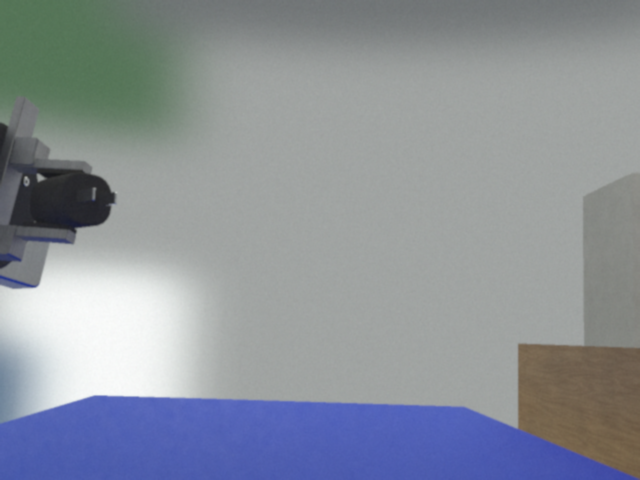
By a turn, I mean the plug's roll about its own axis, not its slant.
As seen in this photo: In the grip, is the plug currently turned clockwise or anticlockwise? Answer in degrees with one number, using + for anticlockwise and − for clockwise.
11
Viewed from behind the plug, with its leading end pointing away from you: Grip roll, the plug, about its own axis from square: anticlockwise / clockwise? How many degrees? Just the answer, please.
11° clockwise
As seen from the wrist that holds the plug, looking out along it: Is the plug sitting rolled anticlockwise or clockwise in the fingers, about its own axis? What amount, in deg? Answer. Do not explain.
11° clockwise
